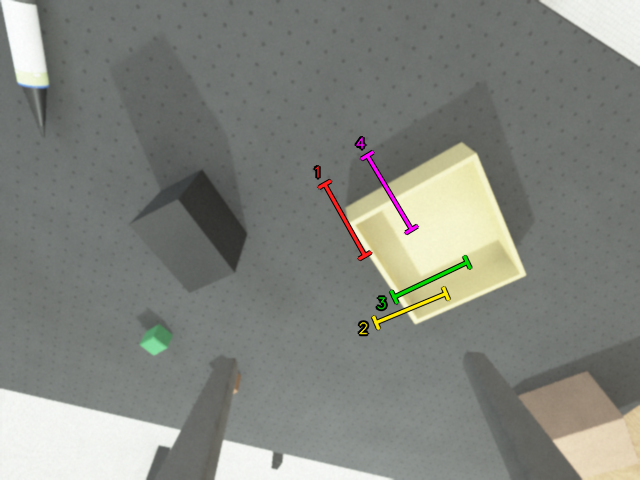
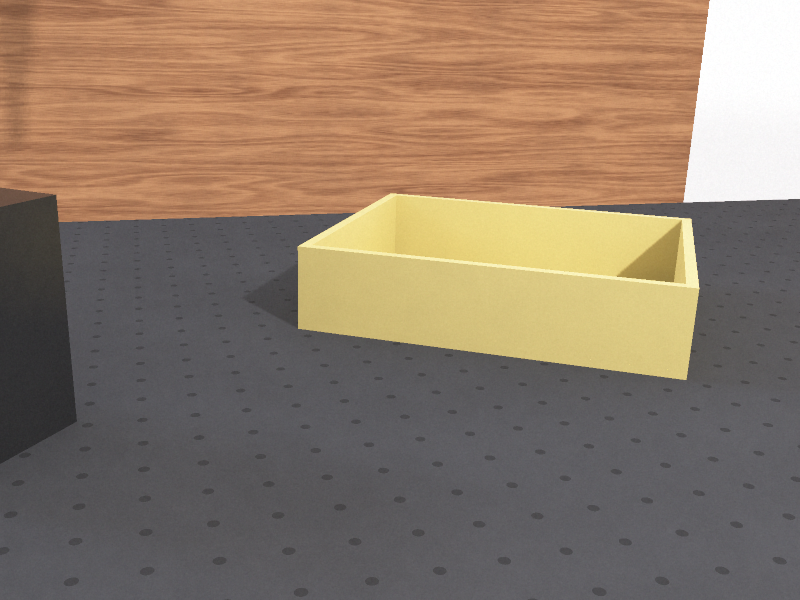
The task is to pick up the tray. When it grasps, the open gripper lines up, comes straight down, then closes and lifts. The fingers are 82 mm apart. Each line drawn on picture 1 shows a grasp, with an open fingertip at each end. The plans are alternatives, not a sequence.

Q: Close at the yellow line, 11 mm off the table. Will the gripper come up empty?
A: Yes

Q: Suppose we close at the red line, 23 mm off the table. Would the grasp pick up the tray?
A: No.
